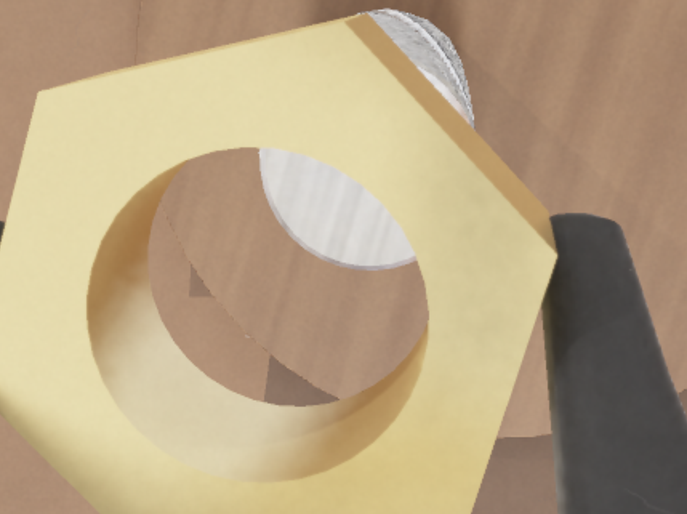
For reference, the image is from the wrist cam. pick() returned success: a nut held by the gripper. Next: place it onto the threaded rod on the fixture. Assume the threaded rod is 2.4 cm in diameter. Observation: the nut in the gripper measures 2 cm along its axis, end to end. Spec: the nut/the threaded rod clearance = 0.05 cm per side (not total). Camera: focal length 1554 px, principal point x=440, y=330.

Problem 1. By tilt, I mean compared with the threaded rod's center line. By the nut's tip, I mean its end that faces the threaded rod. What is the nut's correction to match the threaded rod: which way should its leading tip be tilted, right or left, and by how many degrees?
Left, 2 degrees
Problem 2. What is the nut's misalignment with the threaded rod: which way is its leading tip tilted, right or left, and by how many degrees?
Right, 2 degrees
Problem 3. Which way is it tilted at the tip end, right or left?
right
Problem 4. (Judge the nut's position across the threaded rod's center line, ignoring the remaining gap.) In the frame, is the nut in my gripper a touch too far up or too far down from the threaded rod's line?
down
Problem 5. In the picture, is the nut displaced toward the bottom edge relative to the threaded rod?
Yes
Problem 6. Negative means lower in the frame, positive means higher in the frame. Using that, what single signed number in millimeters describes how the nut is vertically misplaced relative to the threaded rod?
-3.4 mm
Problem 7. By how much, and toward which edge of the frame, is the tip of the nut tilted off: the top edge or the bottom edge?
2° toward the bottom edge
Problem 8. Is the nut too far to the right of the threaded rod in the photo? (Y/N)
N
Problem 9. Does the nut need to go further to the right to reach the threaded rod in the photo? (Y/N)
Y
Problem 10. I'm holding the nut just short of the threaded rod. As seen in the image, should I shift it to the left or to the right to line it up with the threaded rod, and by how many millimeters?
To the right, 5.2 mm
